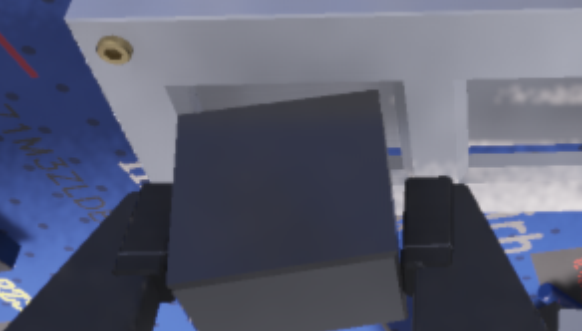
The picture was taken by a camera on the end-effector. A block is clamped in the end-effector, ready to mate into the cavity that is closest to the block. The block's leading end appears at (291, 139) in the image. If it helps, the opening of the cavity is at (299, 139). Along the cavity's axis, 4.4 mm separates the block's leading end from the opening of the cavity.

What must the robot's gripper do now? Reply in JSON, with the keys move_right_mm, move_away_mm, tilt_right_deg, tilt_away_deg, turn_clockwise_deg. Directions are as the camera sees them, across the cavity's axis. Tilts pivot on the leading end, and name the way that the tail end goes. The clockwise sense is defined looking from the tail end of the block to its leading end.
{"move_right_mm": 1.3, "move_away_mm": 5.4, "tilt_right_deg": -8, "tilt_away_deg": 0, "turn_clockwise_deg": 0}
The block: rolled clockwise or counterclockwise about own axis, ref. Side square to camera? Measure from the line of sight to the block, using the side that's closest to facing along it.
counterclockwise
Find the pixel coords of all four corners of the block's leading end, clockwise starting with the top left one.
(183, 113), (374, 89), (385, 161), (215, 185)
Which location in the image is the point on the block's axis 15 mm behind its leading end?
(294, 220)
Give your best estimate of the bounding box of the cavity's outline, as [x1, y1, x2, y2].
[180, 89, 403, 182]
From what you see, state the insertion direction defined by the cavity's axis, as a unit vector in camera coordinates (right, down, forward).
[-0.03, -0.77, 0.64]
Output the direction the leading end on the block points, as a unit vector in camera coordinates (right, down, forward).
[-0.17, -0.78, 0.61]
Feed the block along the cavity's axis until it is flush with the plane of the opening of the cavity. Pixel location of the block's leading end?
(294, 118)
